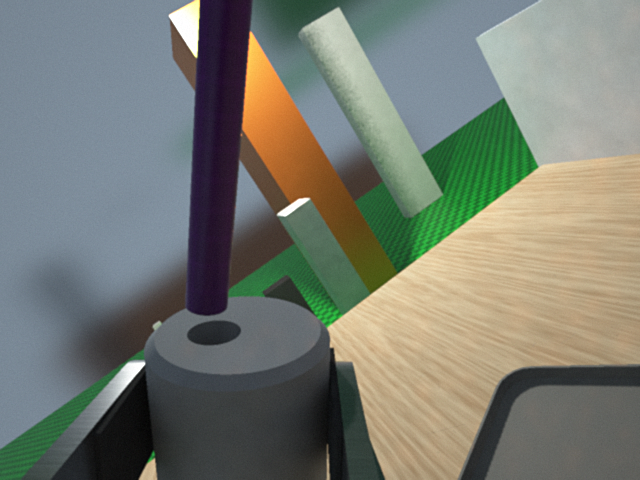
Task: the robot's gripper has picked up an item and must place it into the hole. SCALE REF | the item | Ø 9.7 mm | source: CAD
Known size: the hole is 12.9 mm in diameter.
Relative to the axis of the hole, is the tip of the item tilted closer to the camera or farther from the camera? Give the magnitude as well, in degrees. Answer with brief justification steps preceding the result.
If it were straight, the item would be seen about 66° from end-on
It's seen about 60° from end-on
Its tail end leans 66 - 60 = 6° closer to the camera, so its tip points farther from the camera
Answer: farther, 6°

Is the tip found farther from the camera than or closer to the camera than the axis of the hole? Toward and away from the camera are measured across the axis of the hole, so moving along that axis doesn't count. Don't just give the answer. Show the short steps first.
Tip at (206,305), hole at (214,332)
Gap along the axis ≈ 8.1 mm
Pushed straight in, it lands at (208,336)
Its miss has a component of 3.4 px closer to the camera
Scale that way ≈ 1.93 px/mm
Offset = 3.4 / 1.93 = 1.8 mm
Answer: closer

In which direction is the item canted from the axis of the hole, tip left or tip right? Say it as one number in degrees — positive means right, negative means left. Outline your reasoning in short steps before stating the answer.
Tip at (206,305)
50 mm back along its center line: (220,82)
If it were straight, that would be at (193,80)
The difference has a component of 26.7 px right
At about 5.12 px/mm, that's 26.7 / 5.12 = 5.2 mm
Its tail end leans asin(5.2 / 50) = 6° that way, so its tip points left
Answer: -6
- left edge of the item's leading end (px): (185,305)
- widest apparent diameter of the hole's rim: 54 px
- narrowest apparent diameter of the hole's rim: 24 px
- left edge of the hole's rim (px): (186,334)
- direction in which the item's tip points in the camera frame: [-0.14, 0.93, 0.35]
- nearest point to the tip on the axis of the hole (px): (212,301)
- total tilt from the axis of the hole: 8°
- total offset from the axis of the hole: 2.3 mm
